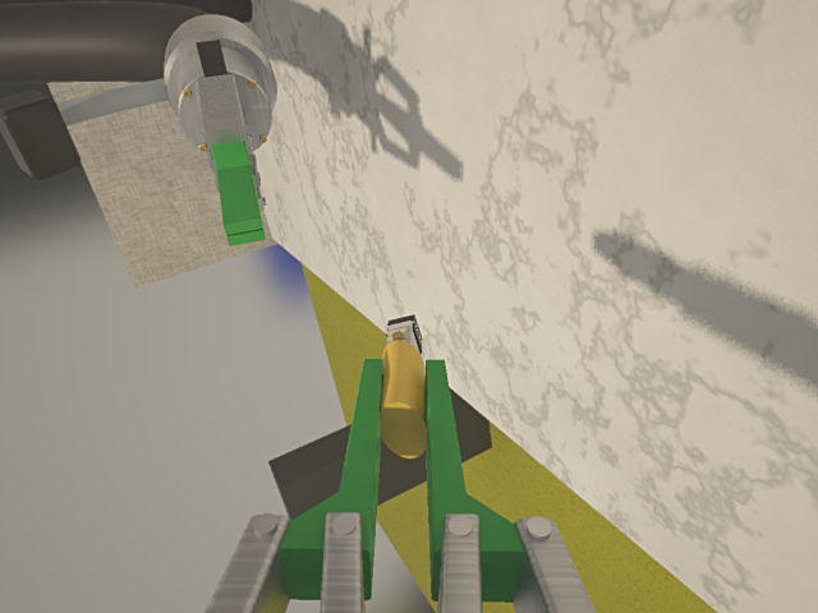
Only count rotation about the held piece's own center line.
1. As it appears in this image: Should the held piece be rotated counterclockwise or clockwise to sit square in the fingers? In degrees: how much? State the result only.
17 degrees clockwise

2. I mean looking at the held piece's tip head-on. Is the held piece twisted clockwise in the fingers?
yes
